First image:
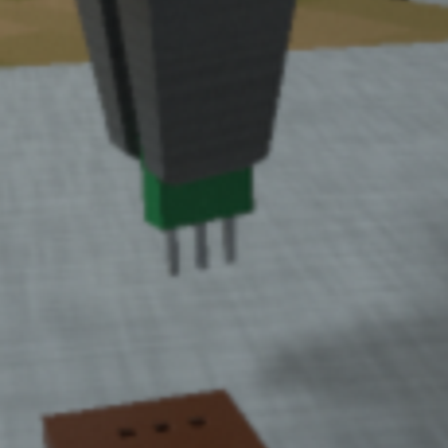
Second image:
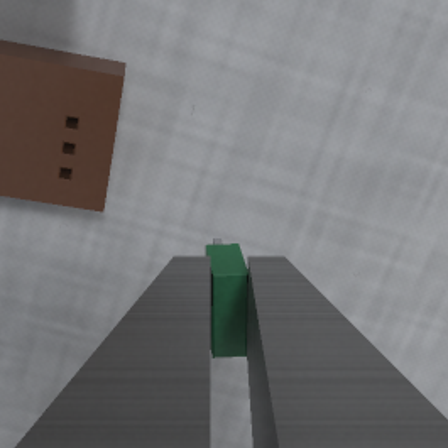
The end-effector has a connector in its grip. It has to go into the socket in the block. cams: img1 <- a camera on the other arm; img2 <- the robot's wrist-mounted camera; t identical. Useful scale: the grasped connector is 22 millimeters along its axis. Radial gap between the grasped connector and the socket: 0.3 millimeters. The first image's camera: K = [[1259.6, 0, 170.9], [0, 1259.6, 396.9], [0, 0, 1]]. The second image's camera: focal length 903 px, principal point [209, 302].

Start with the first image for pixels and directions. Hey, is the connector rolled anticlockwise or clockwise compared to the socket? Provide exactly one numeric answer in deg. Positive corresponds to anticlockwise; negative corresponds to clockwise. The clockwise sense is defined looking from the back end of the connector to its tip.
11
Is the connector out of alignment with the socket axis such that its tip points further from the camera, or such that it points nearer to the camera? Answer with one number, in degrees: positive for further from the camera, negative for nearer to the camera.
-1
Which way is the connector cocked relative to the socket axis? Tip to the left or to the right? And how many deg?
2 deg right
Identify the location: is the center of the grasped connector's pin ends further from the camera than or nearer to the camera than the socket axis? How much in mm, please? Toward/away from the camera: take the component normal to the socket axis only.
34.4 mm further
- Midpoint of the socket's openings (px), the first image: [163, 426]
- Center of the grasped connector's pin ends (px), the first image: [202, 268]
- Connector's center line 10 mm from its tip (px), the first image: [199, 207]
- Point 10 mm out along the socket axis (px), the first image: [161, 361]
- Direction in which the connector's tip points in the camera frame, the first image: [0.05, 0.90, 0.43]
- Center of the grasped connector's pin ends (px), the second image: [217, 266]
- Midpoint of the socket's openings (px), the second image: [68, 149]
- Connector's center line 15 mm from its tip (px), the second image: [225, 299]
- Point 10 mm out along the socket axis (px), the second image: [63, 165]
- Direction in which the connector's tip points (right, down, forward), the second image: [-0.10, -0.44, 0.89]
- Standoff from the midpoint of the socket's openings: 9.9 mm
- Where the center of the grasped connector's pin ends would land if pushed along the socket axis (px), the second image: [213, 246]
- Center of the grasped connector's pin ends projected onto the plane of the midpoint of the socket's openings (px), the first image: [202, 324]
